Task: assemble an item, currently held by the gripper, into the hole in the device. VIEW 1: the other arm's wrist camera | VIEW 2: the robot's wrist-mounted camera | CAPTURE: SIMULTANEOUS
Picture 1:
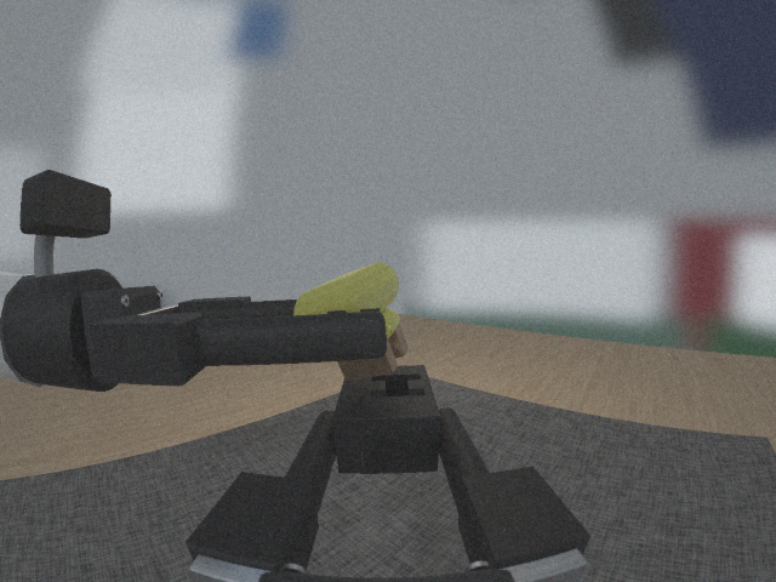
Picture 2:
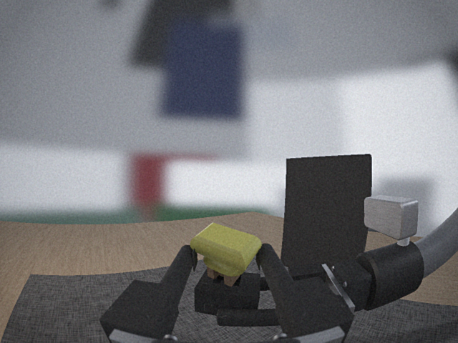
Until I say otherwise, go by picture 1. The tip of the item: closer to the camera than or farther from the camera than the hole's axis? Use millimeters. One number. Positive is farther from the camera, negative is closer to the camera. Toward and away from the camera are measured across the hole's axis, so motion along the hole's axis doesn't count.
0
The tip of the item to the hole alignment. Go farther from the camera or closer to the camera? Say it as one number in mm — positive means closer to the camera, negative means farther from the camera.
0
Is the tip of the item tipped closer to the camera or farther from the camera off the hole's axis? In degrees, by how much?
1° closer
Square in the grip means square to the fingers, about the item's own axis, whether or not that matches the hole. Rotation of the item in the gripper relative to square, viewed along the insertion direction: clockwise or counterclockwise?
Clockwise
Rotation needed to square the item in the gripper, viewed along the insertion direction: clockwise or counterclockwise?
Counterclockwise
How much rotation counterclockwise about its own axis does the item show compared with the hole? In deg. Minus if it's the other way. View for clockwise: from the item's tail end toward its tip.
-21
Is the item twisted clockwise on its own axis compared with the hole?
yes
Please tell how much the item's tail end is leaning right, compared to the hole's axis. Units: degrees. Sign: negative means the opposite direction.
-19
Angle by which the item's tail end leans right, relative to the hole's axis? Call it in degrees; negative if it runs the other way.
-19
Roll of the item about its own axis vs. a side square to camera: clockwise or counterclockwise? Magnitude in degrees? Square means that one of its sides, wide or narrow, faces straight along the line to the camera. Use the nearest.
30° clockwise
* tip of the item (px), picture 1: (378, 365)
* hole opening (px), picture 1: (396, 384)
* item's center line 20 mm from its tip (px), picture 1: (363, 327)
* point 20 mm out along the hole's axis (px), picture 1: (396, 345)
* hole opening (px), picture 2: (227, 278)
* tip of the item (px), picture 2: (226, 273)
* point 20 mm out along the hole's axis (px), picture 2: (228, 260)
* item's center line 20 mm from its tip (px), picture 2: (226, 258)
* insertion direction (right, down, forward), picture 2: [-0.05, 1.00, -0.02]
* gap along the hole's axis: 10 mm
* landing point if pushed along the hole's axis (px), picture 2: (225, 282)
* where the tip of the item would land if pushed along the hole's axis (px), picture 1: (379, 385)
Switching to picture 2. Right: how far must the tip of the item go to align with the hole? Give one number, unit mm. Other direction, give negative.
1
